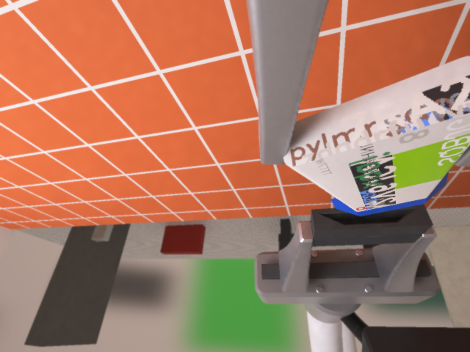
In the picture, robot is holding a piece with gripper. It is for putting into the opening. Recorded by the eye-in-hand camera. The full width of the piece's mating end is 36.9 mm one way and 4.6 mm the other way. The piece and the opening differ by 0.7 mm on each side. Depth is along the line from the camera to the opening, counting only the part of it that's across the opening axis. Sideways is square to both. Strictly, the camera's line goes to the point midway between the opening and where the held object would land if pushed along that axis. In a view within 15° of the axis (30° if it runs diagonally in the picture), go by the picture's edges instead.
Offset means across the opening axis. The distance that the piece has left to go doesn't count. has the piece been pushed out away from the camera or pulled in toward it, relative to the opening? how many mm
pulled in toward the camera, 5.4 mm

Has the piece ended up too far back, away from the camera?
No

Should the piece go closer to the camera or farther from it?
Farther

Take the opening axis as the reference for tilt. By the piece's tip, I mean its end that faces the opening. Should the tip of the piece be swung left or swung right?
It should be swung left.

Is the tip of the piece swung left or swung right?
It's swung right.

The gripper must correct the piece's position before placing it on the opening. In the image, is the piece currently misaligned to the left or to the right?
To the right

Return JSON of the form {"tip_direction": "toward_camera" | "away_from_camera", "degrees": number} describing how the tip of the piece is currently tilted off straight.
{"tip_direction": "away_from_camera", "degrees": 16}
